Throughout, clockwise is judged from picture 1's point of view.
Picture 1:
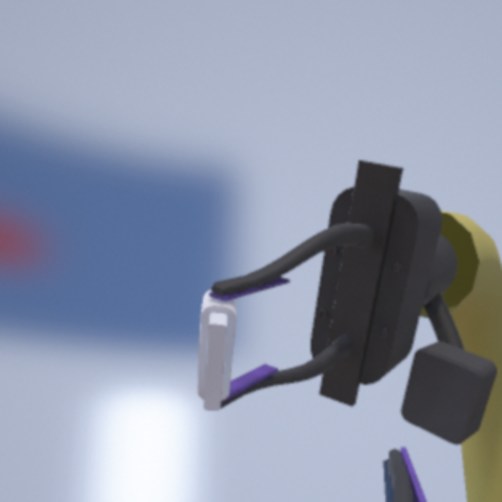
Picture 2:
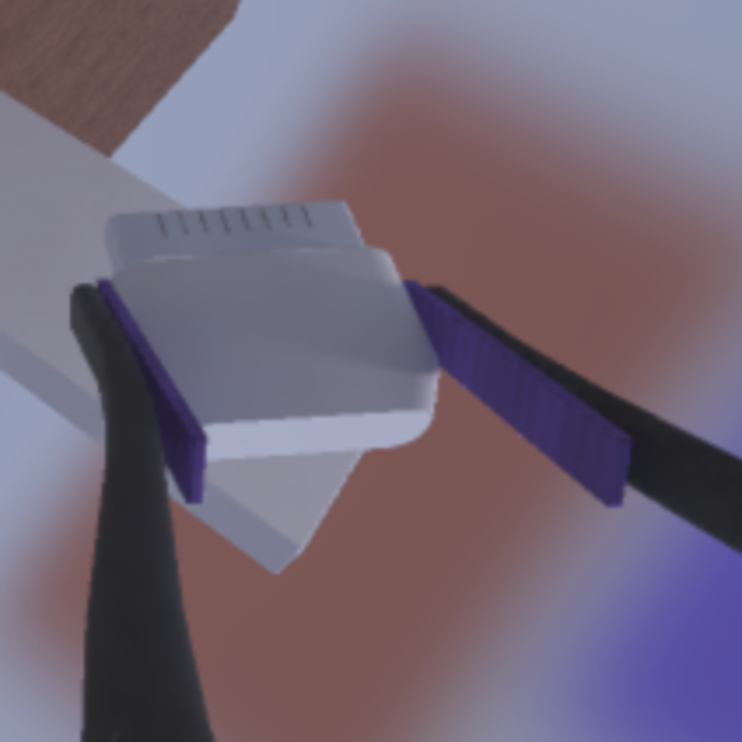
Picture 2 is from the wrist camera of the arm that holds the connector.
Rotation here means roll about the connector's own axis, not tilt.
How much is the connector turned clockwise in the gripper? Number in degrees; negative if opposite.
0
